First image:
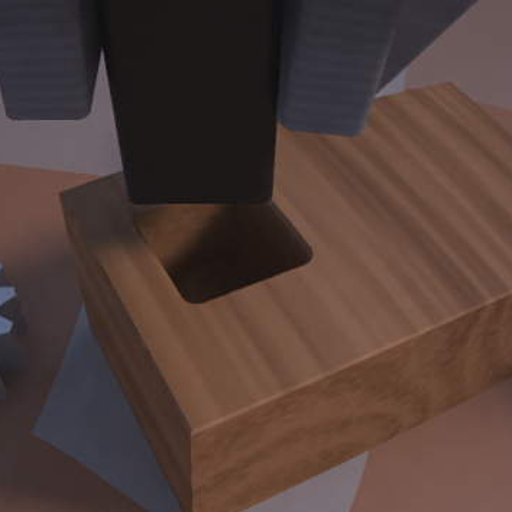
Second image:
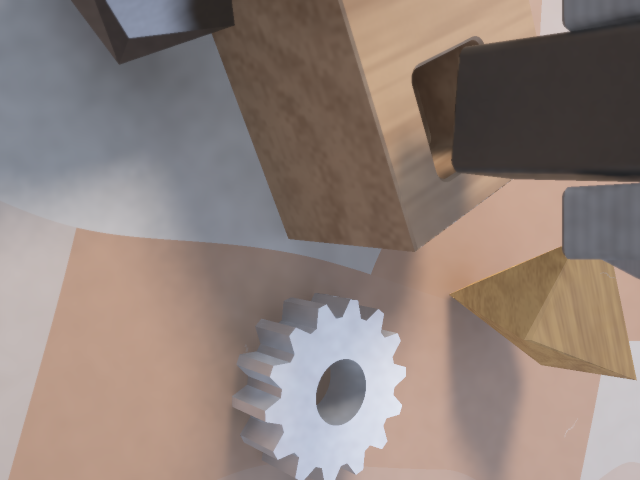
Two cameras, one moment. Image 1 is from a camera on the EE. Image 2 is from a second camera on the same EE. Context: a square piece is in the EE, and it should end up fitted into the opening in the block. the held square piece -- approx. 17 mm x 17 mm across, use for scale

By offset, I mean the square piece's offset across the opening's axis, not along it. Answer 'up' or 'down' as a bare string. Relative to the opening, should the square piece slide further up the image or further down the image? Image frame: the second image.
up
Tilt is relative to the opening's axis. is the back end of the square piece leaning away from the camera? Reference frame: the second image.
yes
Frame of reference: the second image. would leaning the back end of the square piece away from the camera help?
no
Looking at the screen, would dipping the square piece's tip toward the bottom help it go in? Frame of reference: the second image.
Yes
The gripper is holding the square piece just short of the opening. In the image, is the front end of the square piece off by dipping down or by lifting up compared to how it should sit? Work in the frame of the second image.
up
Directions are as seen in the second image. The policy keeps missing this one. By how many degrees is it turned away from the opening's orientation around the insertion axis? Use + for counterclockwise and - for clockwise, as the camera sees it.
-28°
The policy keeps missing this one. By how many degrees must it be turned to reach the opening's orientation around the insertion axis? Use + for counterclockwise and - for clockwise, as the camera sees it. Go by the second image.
28°
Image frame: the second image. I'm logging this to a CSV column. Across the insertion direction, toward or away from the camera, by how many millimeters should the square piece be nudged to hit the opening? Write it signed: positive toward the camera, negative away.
-5.0
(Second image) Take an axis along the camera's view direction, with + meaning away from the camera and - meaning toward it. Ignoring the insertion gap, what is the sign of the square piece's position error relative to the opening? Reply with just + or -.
-
